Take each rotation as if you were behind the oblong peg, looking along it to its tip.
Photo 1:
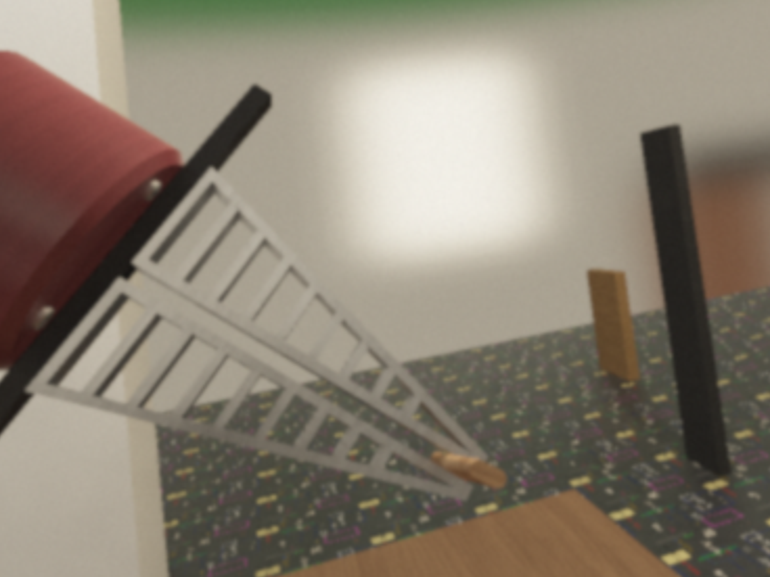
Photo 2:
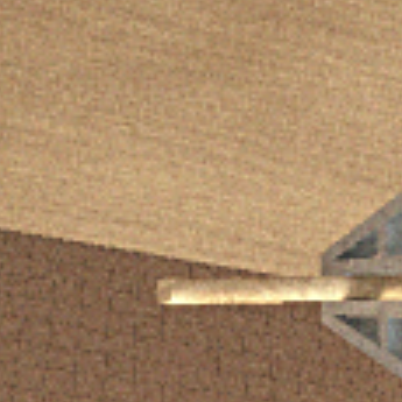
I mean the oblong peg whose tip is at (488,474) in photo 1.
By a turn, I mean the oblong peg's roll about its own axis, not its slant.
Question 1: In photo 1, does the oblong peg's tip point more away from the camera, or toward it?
Toward
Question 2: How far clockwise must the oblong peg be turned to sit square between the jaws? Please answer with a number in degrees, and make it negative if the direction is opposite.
-3
